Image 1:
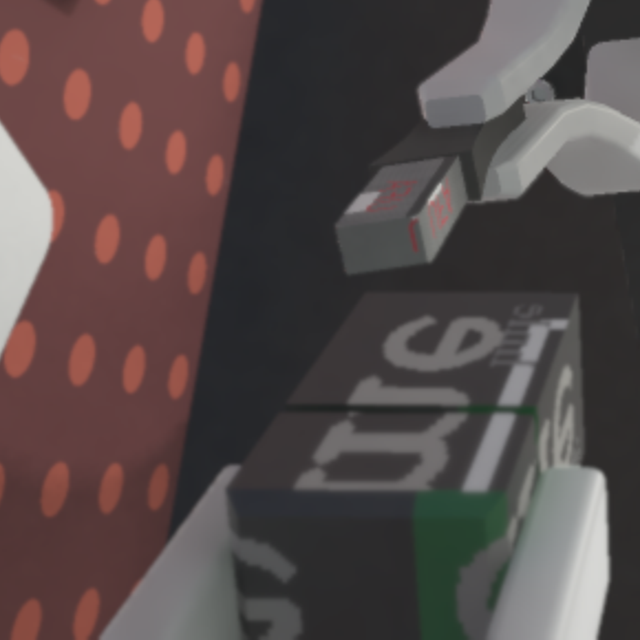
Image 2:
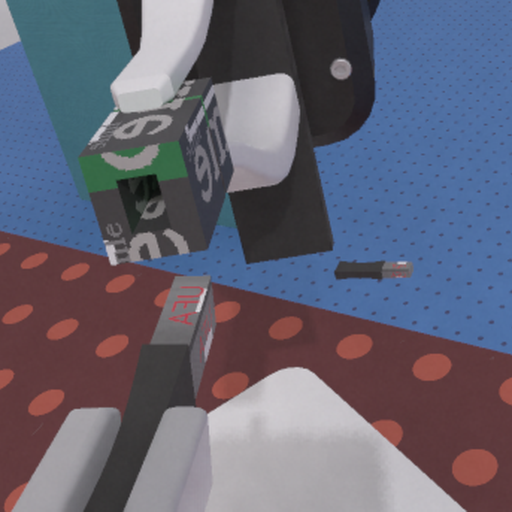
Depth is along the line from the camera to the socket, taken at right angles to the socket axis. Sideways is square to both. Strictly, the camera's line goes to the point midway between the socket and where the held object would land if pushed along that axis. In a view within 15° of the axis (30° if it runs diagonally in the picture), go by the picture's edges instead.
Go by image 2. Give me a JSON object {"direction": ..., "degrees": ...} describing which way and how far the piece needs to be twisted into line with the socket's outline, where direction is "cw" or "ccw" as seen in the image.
{"direction": "ccw", "degrees": 9}
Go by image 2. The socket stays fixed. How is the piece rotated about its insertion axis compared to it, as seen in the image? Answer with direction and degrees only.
clockwise 9 degrees
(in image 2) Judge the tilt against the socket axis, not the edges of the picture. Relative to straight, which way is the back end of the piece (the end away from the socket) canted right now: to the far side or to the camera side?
Far side
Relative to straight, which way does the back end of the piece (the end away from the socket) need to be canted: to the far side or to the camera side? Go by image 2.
Camera side
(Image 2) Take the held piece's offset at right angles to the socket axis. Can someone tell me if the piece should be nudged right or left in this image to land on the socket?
It should be nudged left.
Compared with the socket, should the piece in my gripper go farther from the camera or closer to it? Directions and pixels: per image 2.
It should go closer to the camera.
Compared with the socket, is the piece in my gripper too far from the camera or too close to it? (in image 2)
It's too far from the camera.
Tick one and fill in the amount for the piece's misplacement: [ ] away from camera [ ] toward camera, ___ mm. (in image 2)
Away from camera, 4 mm
